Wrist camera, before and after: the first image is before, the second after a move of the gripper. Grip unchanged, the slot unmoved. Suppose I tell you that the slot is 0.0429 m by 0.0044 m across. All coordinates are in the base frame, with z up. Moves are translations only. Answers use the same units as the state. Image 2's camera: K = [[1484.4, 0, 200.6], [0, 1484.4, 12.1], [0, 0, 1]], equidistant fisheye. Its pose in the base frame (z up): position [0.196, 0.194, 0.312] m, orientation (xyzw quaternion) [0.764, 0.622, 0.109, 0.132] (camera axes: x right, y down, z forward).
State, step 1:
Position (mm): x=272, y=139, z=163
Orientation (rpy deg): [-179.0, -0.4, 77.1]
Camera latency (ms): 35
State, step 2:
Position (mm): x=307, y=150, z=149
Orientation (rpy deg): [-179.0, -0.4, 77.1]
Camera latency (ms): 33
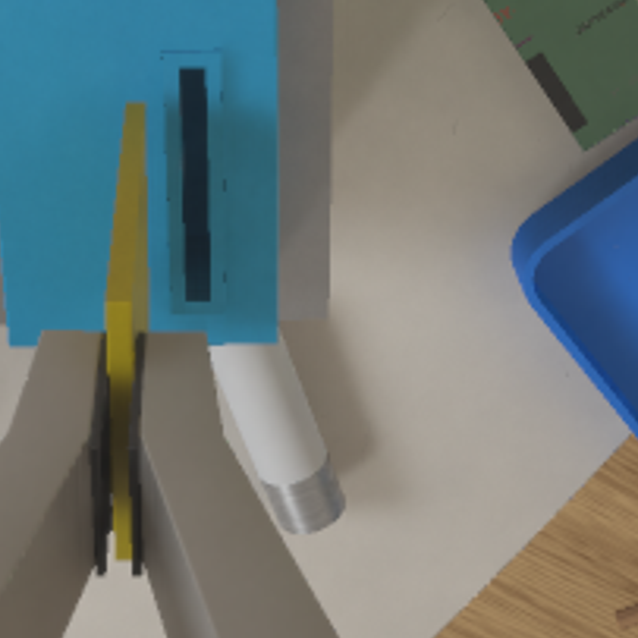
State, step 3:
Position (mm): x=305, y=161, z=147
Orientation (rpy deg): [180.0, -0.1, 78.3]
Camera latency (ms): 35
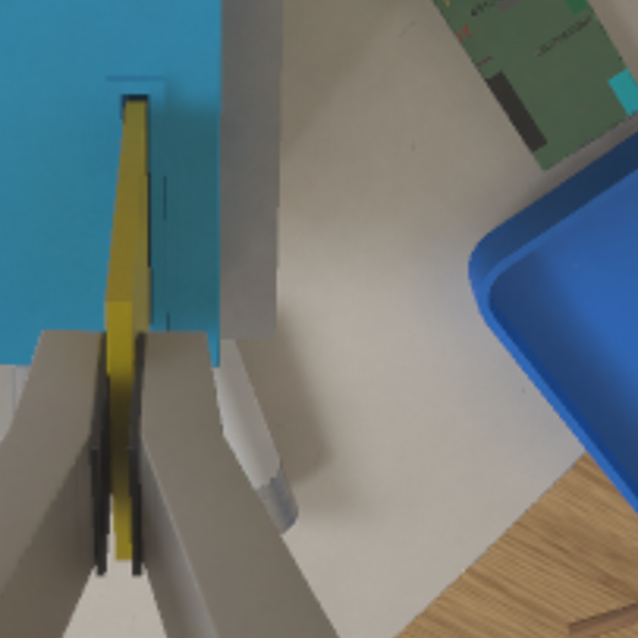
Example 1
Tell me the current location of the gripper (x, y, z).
x=305, y=161, z=147
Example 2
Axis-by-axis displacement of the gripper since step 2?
x=-2, y=11, z=-2
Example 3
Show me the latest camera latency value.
35 ms
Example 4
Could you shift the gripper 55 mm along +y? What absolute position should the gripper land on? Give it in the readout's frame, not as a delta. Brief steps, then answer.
Now at x=305, y=161, z=147
Move by x=0, y=55, z=0
x: 305 + 0 = 305
y: 161 + 55 = 216
z: 147 + 0 = 147
So: x=305, y=216, z=147
